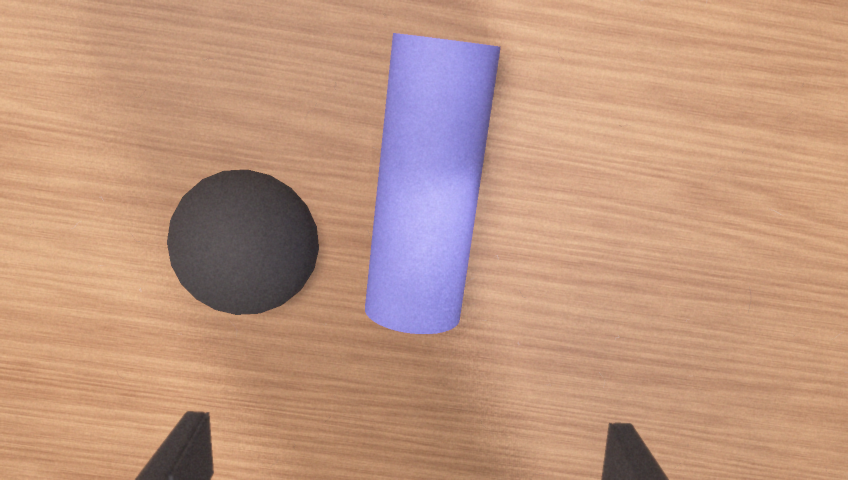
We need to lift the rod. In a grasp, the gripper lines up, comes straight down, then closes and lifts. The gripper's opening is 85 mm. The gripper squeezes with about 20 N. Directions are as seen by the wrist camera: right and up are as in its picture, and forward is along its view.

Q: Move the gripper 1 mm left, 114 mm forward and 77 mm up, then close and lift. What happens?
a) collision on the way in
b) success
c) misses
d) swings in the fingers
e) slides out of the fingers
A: b

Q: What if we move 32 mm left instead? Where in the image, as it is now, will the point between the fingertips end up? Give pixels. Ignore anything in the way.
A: (263, 447)

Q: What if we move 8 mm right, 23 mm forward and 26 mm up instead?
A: (443, 313)

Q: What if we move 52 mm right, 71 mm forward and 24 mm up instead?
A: (572, 305)

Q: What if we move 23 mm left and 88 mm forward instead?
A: (349, 368)

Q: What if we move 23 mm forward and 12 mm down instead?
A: (411, 464)

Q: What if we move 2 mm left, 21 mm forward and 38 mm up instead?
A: (403, 266)

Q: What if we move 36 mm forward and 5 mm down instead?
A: (412, 424)
